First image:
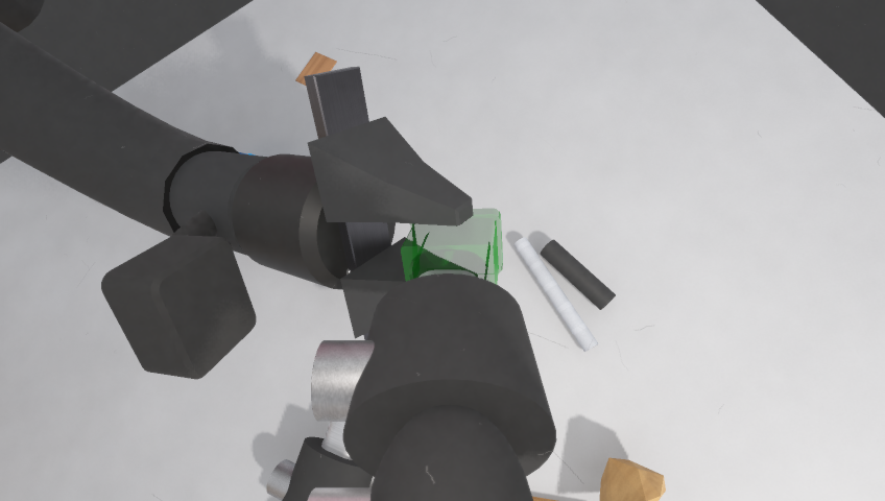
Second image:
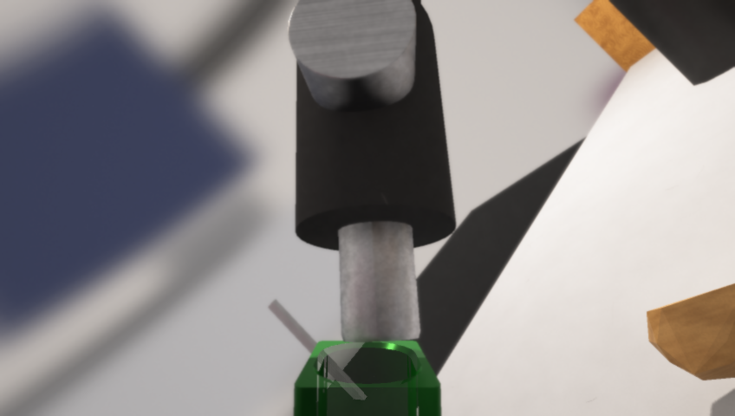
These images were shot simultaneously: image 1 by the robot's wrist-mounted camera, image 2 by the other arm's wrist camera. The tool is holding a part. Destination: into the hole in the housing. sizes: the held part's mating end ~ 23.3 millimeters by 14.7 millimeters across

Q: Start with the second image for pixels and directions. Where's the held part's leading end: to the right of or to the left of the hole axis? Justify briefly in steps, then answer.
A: Tip at (382, 337), hole at (367, 358)
Gap along the axis ≈ 4.0 mm
Pushed straight in, it lands at (382, 358)
Its miss has a component of 15.0 px right
Scale that way ≈ 5.14 px/mm
Offset = 15.0 / 5.14 = 2.9 mm
Answer: right
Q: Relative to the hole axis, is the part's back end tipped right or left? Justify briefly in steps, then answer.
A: Tip at (382, 337)
50 mm back along its center line: (370, 111)
If it were straight, that would be at (381, 94)
The difference has a component of 11.0 px left
At about 4.49 px/mm, that's 11.0 / 4.49 = 2.4 mm
Its back end leans asin(2.4 / 50) = 3° that way, so its tip points right
Answer: left
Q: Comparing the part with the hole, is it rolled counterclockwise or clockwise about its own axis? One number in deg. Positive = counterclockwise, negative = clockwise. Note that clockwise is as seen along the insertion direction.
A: -6
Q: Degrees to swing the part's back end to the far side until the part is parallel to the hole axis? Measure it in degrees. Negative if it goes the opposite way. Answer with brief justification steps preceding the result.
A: If it were straight, the part would be seen about 78° from end-on
It's seen about 87° from end-on
Its back end leans 87 - 78 = 9° to the far side, so its tip points to the near side
Answer: -9
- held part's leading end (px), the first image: (447, 288)
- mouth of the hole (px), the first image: (448, 274)
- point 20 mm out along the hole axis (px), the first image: (439, 308)
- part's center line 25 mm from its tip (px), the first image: (448, 330)
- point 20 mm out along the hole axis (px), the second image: (367, 255)
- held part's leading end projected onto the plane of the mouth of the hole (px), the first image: (449, 281)
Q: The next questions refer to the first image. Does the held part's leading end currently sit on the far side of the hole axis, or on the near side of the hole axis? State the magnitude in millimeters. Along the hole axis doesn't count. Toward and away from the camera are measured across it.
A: 2.8 mm to the far side
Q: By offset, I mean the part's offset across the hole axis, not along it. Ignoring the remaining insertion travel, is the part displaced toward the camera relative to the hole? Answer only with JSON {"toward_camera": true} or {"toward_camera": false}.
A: {"toward_camera": false}
